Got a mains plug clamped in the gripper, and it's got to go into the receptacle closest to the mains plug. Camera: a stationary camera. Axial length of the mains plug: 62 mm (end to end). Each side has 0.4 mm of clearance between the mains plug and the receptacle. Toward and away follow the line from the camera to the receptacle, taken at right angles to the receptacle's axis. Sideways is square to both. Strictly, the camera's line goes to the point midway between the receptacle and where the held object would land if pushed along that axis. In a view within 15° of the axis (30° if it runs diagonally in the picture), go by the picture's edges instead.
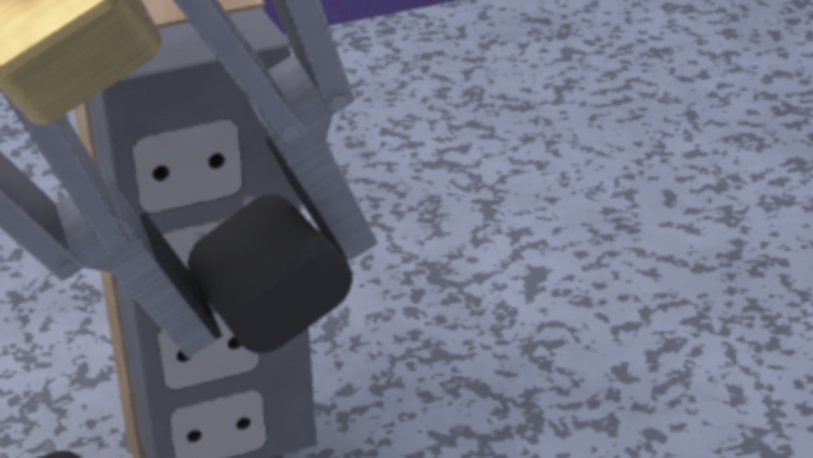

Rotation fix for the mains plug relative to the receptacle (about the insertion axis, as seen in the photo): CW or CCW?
CW

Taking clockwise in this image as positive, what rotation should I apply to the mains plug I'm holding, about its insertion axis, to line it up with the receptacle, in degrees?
+24°

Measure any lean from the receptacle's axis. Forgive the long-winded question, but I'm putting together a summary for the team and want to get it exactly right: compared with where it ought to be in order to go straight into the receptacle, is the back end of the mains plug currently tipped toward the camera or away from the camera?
Toward

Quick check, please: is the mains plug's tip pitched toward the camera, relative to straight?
No

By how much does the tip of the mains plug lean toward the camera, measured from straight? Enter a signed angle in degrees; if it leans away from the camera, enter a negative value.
-5°

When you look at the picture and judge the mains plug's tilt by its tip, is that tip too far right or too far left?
The tip is too far left.

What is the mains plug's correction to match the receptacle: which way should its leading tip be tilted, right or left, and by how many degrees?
Right, 5 degrees
